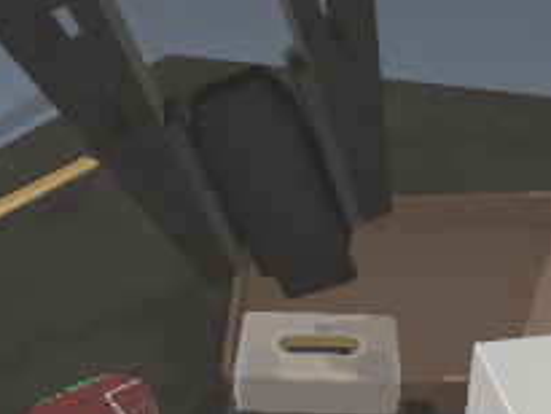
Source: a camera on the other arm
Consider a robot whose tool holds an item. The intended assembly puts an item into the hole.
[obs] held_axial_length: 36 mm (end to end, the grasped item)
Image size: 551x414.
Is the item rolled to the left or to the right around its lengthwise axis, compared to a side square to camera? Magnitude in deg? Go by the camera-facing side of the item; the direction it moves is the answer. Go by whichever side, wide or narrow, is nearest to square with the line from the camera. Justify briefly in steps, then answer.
Across its tip, its midline runs from (285, 294) to (358, 273)
Square to the camera, that would run from (285, 301) to (357, 267)
So it's rolled about 17° to the left
=> Left, 17°

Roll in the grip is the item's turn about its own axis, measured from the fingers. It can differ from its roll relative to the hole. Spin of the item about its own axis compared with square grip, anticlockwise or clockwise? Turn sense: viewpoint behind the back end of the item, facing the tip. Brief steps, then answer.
Across its tip, its midline runs from (285, 294) to (358, 273)
Square in the fingers, that would run from (285, 300) to (357, 267)
So it's rolled about 16° clockwise
=> Clockwise

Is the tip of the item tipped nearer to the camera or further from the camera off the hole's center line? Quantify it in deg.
Further, 1°

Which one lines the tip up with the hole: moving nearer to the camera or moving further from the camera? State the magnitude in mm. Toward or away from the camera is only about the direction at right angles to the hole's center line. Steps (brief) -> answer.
Tip at (321, 284), hole at (318, 344)
Gap along the axis ≈ 8.1 mm
Pushed straight in, it lands at (320, 324)
Its miss has a component of 20.6 px further from the camera
Scale that way ≈ 3.58 px/mm
Offset = 20.6 / 3.58 = 5.8 mm
=> Nearer, 5.8 mm

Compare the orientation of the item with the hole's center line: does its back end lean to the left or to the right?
Left

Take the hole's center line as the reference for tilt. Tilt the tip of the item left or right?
Left

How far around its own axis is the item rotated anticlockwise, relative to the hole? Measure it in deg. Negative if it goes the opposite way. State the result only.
-3

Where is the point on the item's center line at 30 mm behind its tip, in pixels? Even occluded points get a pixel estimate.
(243, 120)

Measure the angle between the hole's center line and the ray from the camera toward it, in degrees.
52°

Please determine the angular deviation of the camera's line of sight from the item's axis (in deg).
59°

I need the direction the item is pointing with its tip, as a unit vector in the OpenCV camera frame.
[0.36, 0.73, 0.58]

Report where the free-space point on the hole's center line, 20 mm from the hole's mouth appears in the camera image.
(321, 238)
